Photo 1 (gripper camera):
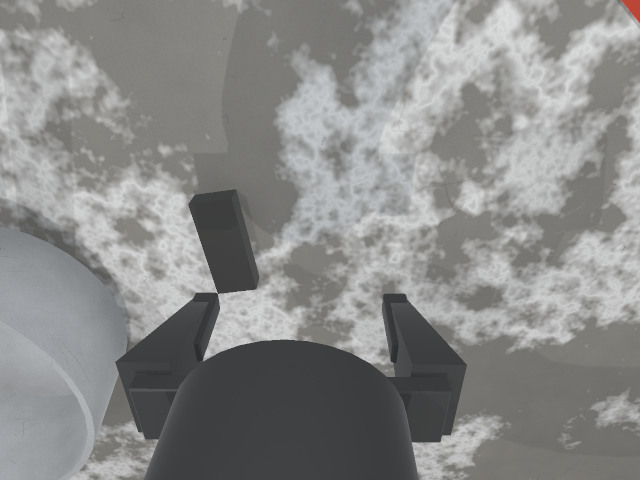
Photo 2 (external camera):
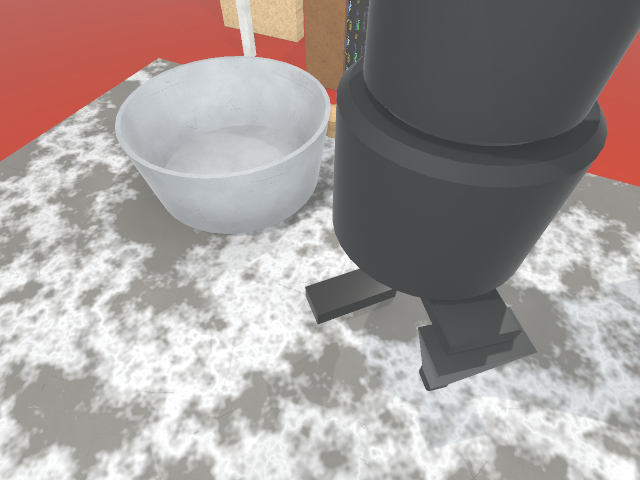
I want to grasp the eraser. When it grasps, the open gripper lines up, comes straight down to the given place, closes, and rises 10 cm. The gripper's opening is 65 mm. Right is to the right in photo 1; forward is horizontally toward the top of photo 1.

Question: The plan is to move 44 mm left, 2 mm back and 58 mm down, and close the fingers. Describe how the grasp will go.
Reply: It's held firmly, and lifts cleanly.

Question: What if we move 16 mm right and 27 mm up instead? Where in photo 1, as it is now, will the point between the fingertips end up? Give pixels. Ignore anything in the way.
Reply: (342, 350)

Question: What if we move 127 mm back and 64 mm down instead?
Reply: (309, 391)

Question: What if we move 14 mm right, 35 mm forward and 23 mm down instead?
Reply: (336, 197)

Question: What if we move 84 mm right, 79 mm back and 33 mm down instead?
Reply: (458, 379)
